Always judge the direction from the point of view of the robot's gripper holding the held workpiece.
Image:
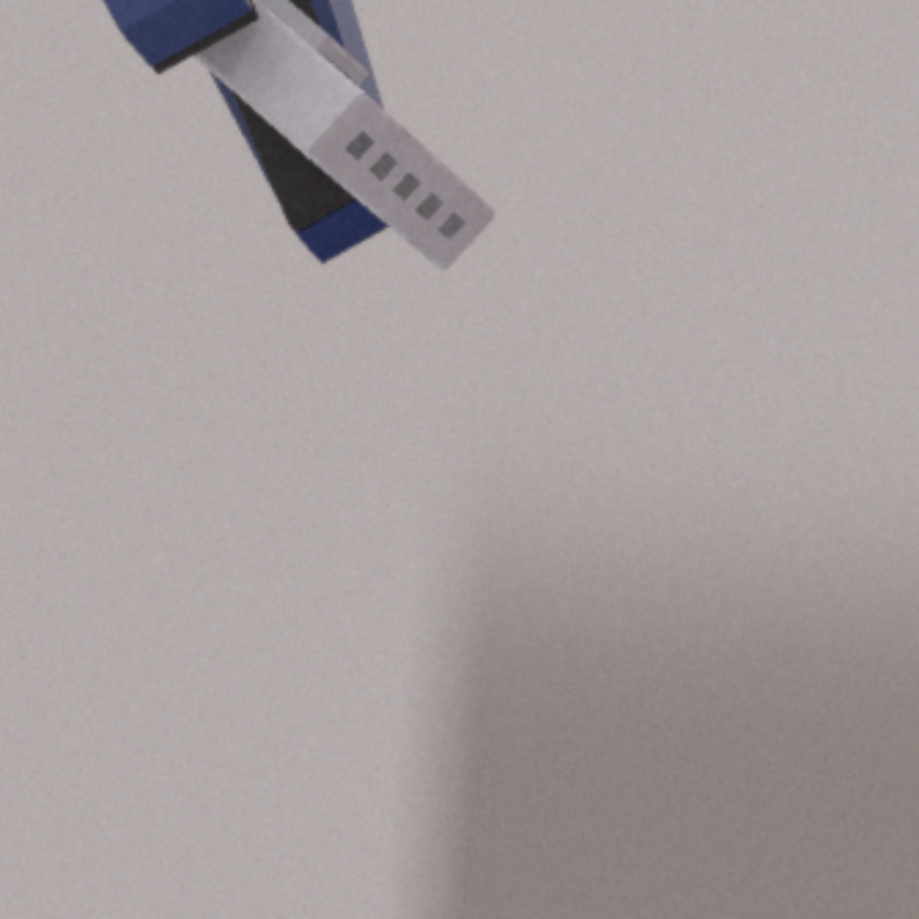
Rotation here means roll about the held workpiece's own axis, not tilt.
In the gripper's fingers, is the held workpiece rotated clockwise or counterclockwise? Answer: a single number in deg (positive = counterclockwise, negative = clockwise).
-7
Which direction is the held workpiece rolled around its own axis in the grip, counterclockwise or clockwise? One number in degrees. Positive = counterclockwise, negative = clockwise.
-7
